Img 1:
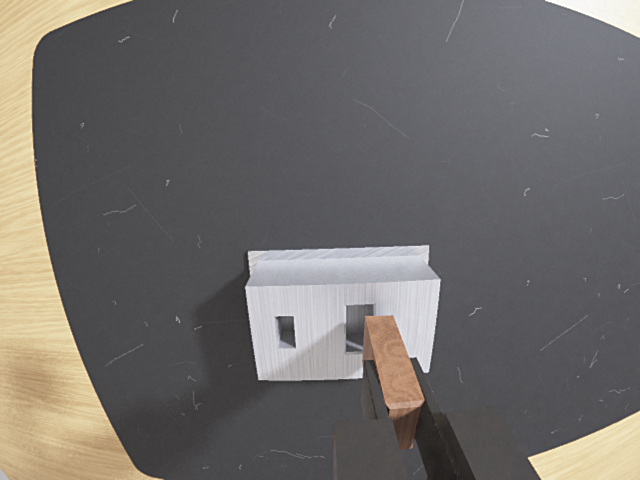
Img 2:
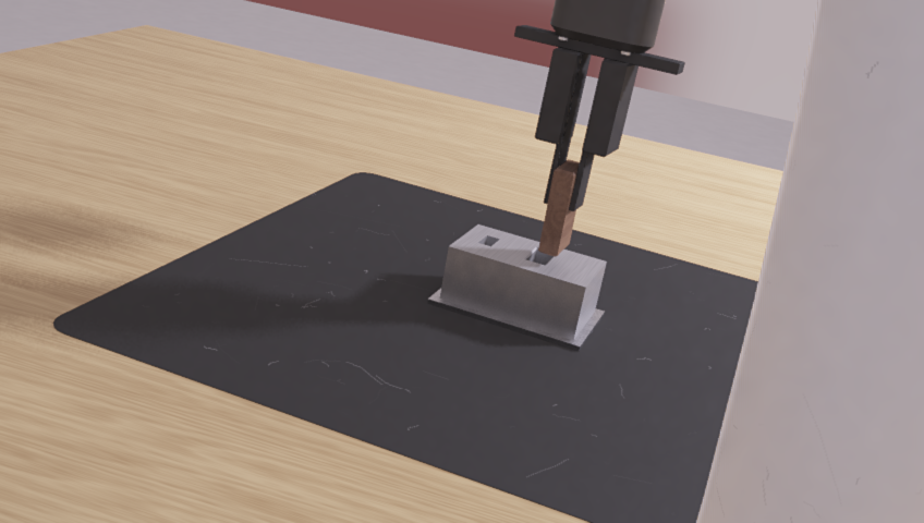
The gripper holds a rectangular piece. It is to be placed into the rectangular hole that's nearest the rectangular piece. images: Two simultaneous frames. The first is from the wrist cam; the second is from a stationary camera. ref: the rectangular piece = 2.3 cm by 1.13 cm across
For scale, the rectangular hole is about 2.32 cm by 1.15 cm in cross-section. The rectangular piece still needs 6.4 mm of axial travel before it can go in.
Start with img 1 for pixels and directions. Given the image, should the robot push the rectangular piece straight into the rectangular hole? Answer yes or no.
No. Tilt the rectangular piece's rear end 3° towards the camera, pivoting on its leading end. Move the rectangular piece 6.1 mm left and 1.7 mm towards the camera. Then guide it straight in.
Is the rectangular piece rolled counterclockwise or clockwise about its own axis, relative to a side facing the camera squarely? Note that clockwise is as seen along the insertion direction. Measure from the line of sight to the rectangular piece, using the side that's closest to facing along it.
clockwise
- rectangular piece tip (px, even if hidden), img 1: [376, 337]
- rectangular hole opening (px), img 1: [359, 330]
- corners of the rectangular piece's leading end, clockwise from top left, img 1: [367, 317], [389, 316], [385, 356], [364, 357]
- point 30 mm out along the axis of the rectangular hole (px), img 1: [368, 373]
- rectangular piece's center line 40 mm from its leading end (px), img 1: [395, 408]
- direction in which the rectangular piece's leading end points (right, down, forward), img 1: [-0.02, -0.32, 0.95]
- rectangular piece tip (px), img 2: [553, 248]
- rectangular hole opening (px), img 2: [540, 256]
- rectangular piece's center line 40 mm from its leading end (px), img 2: [567, 182]
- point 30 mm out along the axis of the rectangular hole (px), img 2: [551, 206]
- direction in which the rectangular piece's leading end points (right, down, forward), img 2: [-0.15, 0.90, 0.40]
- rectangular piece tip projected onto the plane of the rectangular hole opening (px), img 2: [551, 259]
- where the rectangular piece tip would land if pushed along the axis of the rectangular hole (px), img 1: [374, 330]
